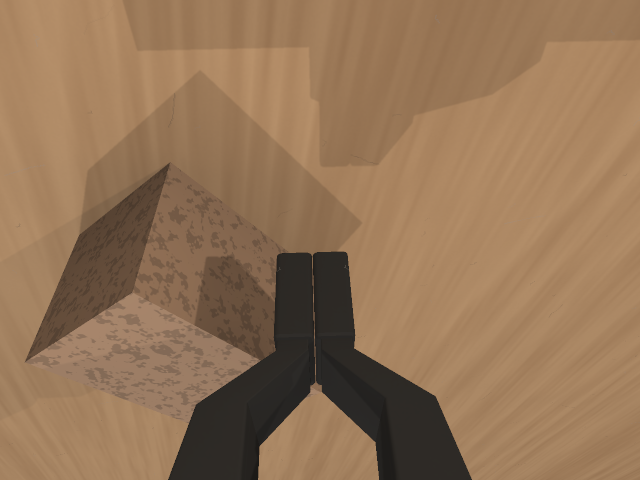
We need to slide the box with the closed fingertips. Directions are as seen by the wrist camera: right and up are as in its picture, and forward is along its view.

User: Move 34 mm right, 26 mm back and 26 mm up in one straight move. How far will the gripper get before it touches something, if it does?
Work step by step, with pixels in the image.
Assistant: Path of the gripper's tip: (313, 280) to (477, 164)
Height above the table: 36 mm to 36 mm
Nothing is in the way.
Answer: All the way
